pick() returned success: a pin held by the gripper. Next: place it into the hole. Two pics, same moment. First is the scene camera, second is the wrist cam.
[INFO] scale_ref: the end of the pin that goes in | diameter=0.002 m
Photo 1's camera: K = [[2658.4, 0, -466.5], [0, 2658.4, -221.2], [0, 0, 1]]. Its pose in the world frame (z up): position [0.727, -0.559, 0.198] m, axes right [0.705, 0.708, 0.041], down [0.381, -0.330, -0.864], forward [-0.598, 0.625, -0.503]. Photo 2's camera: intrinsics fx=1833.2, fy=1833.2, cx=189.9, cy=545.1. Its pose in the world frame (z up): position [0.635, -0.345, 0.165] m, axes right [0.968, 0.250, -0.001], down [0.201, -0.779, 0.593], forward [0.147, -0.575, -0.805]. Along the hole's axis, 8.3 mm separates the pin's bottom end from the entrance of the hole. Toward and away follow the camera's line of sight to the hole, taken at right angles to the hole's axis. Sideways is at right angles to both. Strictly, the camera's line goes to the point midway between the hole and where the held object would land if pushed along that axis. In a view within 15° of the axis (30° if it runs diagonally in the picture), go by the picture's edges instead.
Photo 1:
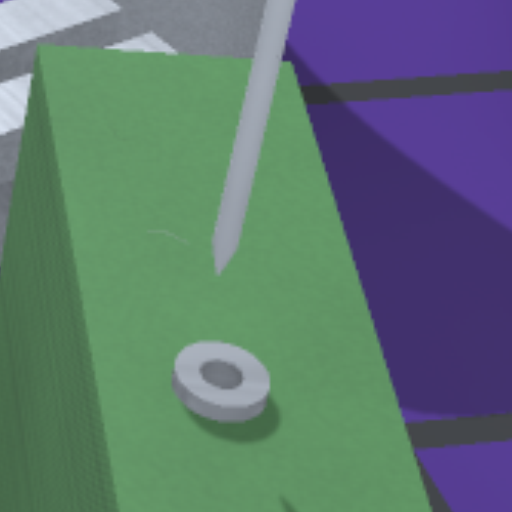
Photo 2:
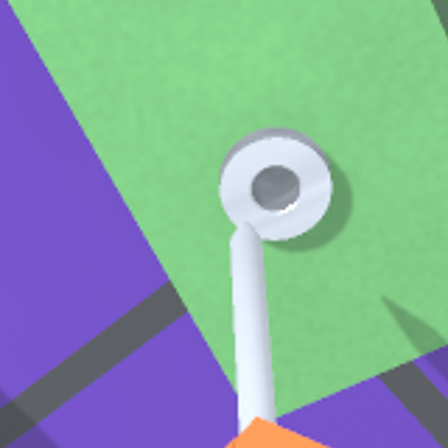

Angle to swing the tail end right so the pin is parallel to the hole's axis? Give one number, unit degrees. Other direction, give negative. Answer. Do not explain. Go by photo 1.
0
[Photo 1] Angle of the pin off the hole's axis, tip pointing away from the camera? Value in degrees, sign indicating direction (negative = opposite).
0
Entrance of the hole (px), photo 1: [222, 373]
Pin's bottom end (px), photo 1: [218, 273]
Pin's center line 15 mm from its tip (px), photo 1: [251, 126]
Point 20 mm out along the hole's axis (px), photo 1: [265, 182]
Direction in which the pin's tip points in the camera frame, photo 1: [-0.05, 0.86, 0.50]
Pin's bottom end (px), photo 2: [244, 221]
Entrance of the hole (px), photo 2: [275, 189]
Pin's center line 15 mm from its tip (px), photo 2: [252, 336]
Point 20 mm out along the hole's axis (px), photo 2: [288, 334]
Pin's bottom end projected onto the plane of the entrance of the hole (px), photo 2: [241, 166]
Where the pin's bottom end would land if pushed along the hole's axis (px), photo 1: [201, 350]
